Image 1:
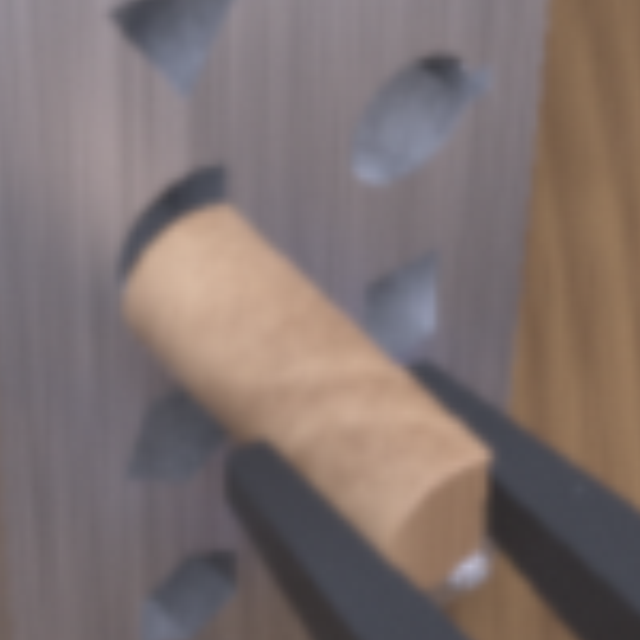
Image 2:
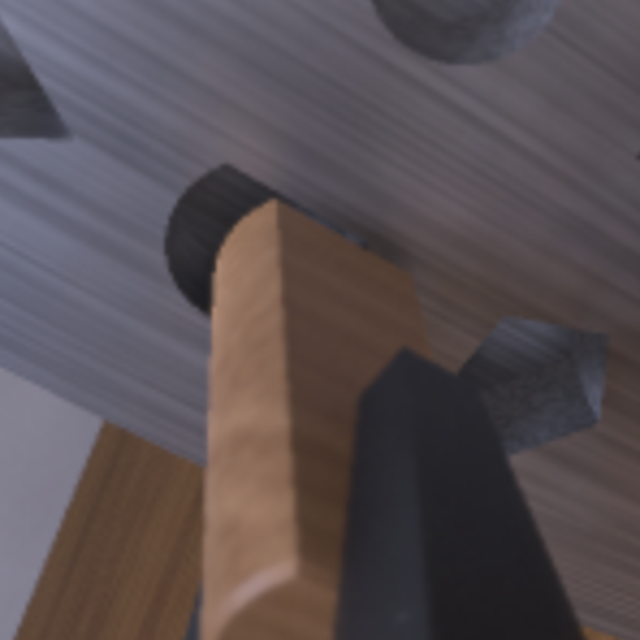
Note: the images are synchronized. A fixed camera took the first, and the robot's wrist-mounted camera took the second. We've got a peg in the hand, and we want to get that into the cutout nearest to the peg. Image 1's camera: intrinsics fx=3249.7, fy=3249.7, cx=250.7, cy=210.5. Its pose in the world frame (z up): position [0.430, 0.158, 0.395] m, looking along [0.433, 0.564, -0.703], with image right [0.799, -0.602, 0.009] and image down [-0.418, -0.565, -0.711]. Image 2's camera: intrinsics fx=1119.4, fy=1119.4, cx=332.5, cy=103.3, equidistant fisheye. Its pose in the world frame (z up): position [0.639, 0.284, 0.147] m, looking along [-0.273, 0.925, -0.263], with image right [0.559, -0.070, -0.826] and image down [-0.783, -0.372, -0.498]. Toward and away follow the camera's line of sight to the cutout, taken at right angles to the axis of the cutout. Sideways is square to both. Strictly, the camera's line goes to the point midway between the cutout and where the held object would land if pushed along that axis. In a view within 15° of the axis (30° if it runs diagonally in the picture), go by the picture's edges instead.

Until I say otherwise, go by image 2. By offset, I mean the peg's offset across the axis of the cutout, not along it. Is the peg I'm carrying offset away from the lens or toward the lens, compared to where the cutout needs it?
It's offset away from the lens.
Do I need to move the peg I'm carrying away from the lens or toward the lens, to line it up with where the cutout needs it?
I need to move it toward the lens.
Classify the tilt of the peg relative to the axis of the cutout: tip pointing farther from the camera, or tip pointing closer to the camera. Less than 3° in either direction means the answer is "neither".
neither
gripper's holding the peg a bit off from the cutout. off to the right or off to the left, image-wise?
to the right
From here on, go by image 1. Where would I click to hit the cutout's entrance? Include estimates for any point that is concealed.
(187, 235)
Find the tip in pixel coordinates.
(186, 270)
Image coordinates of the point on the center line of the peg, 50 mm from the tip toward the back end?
(446, 524)
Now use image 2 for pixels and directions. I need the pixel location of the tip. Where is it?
(313, 276)
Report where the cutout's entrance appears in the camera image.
(266, 248)
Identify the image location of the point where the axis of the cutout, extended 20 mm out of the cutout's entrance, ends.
(270, 361)
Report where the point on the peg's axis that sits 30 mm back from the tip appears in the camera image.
(334, 465)
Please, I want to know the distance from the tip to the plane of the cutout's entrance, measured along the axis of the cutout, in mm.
0.2 mm
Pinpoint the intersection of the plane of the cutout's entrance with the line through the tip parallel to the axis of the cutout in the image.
(313, 276)
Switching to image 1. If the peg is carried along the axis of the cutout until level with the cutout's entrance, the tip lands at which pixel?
(186, 270)
